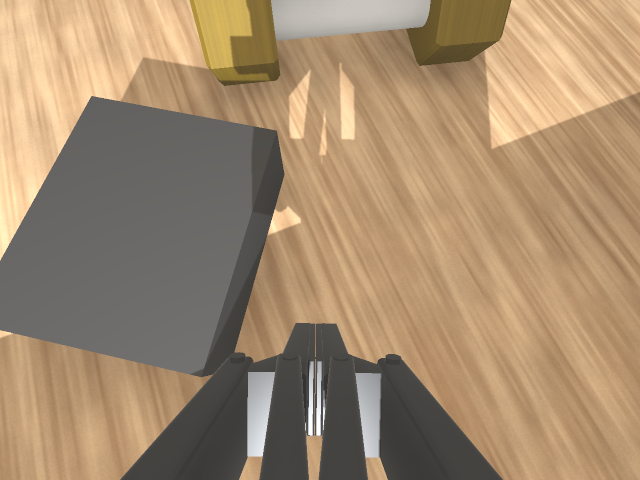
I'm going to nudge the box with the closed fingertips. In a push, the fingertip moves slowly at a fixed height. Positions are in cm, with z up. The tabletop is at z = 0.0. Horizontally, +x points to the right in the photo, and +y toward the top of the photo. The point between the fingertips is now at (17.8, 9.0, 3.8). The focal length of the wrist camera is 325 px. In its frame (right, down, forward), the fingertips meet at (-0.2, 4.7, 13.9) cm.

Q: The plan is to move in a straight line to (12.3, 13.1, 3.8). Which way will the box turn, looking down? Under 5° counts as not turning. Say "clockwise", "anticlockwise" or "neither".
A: neither

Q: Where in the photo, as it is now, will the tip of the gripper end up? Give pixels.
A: (198, 257)

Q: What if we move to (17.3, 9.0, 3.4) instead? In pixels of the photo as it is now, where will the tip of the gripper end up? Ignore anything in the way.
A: (304, 350)

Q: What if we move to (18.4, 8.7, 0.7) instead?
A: (328, 356)

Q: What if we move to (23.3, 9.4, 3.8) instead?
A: (443, 340)

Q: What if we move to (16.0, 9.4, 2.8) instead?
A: (277, 341)
